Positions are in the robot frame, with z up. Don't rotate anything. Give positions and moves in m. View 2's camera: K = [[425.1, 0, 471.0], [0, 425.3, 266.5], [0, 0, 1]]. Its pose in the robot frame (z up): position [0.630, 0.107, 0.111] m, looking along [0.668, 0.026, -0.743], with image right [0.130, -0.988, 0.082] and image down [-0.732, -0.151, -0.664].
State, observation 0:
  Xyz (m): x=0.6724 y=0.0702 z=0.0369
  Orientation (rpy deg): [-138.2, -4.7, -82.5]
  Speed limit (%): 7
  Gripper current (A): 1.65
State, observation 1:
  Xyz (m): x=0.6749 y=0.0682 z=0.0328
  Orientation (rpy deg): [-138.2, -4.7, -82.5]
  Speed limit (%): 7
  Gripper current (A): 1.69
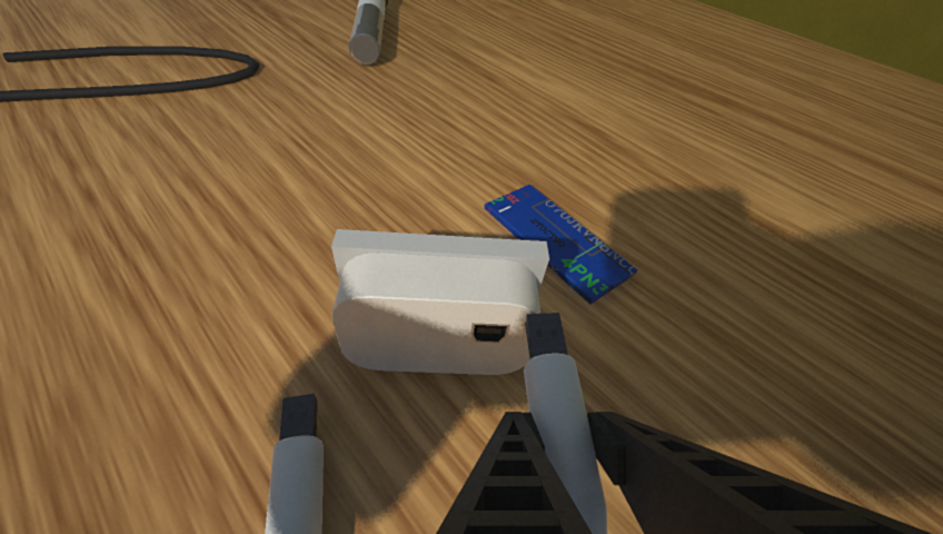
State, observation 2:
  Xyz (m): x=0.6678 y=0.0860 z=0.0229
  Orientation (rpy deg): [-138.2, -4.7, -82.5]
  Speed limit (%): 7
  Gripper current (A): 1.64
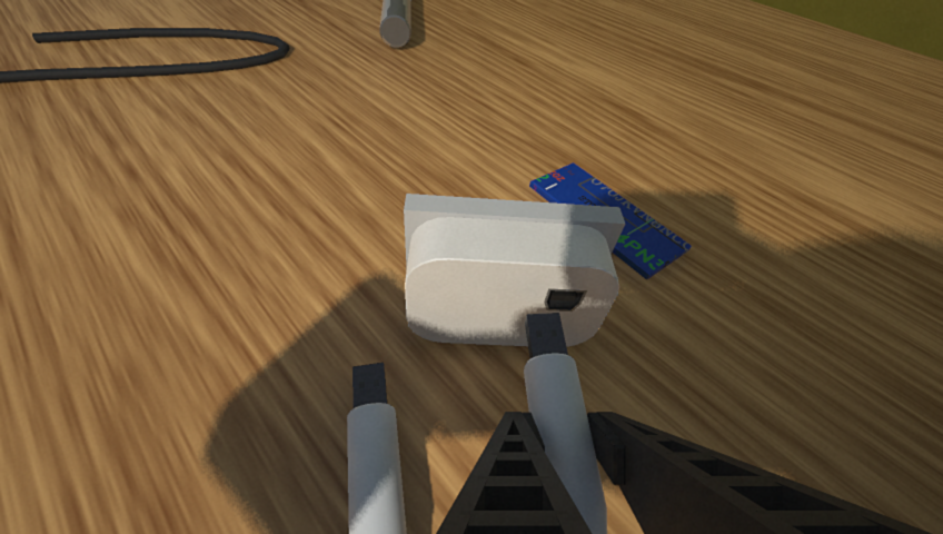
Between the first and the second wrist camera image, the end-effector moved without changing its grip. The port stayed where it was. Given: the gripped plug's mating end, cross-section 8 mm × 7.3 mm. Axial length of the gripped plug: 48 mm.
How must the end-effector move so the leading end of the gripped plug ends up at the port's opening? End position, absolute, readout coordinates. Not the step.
x=0.6756 y=0.0801 z=0.0225
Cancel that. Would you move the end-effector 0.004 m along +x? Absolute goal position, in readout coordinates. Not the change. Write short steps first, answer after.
Now at x=0.6678 y=0.0860 z=0.0229
Move by x=0.0040 y=0.0000 z=0.0000
x: 0.6678 + 0.0040 = 0.6718
y: 0.0860 + 0.0000 = 0.0860
z: 0.0229 + 0.0000 = 0.0229
=> x=0.6718 y=0.0860 z=0.0229
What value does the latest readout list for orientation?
[-138.2, -4.7, -82.5]
